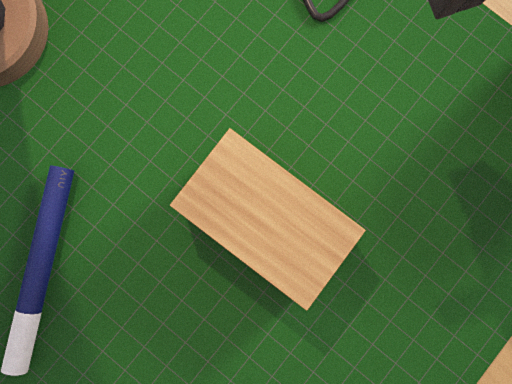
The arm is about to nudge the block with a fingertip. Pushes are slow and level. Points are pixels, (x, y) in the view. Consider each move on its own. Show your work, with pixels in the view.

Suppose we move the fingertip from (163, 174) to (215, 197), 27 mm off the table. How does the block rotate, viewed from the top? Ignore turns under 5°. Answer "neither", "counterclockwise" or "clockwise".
Center of mass: (266, 218)
The line of the push goes through the center of mass.
That leaves almost no lever to turn it.
Answer: neither

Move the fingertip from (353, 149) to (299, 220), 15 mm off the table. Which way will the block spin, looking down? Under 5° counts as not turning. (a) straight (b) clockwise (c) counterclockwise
Center of mass: (266, 218)
Looking along the push, its line passes 19 mm left of the center of mass.
Pushing on the left turns it clockwise.
Answer: b
